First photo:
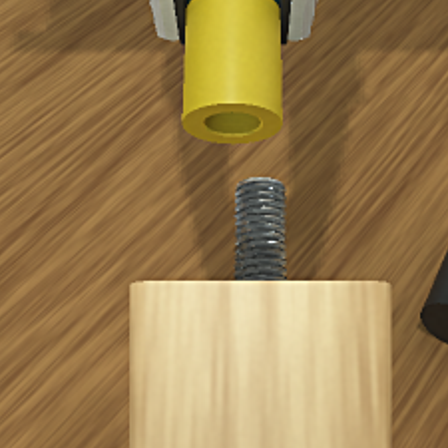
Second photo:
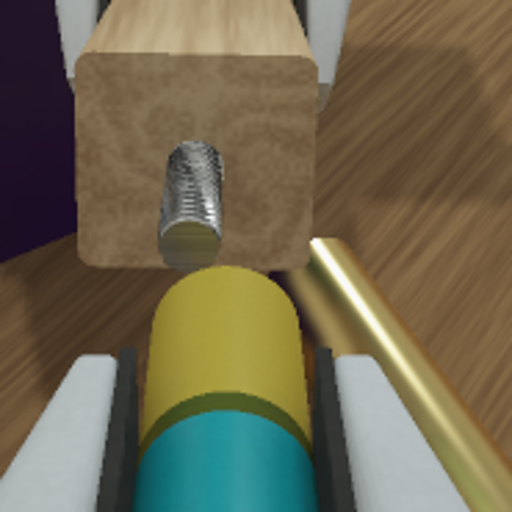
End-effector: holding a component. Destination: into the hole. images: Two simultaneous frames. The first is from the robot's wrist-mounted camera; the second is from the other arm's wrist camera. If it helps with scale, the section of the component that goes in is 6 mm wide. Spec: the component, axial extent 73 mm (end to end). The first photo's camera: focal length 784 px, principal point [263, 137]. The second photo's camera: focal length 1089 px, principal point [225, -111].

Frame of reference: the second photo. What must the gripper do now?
Tilt the component's rear end 4 degrees to the far side, pivoting on its tip. Move the component 3.4 mm right and 2.6 mm to the far side. Then push it straight in.
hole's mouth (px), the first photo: [232, 124]
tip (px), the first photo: [260, 186]
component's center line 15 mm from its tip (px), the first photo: [260, 316]
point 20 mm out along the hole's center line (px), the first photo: [231, 286]
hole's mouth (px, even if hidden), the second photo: [225, 333]
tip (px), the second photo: [189, 246]
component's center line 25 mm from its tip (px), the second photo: [198, 118]
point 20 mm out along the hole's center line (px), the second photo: [225, 215]
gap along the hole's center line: 9.0 mm
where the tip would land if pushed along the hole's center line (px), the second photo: [185, 303]
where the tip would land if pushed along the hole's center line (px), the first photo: [259, 115]
